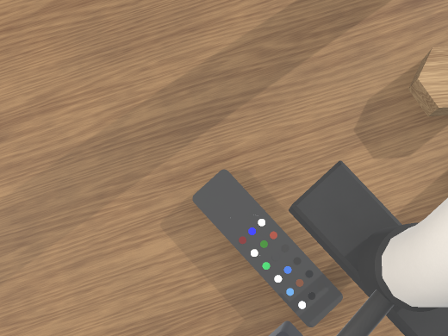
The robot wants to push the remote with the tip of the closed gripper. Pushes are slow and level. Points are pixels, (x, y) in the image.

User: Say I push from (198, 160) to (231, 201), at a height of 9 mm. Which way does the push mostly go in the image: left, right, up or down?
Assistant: down

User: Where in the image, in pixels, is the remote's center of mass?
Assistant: (266, 247)

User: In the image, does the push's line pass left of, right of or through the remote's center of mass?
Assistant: Through it

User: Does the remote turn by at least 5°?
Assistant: No
